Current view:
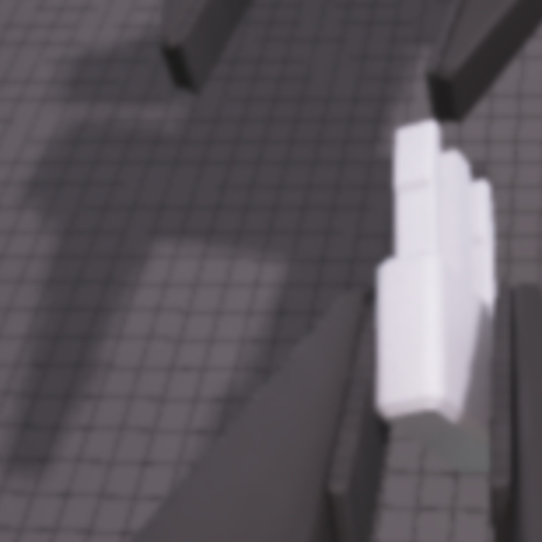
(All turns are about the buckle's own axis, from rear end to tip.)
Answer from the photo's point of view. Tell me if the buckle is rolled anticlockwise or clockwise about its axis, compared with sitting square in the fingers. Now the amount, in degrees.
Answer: 20° anticlockwise

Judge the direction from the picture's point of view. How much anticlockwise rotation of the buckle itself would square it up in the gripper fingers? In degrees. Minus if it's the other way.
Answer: -20

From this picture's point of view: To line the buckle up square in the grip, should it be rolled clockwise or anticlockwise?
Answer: clockwise
